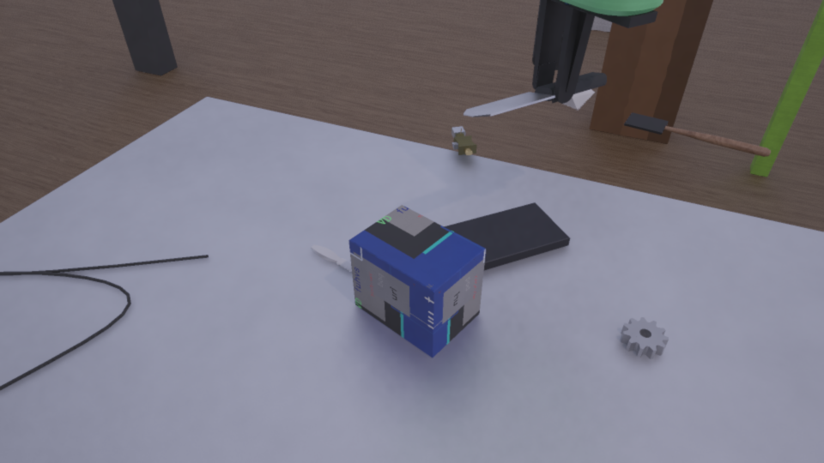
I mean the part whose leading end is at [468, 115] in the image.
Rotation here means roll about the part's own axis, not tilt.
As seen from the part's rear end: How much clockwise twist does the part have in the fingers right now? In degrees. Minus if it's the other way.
15.6
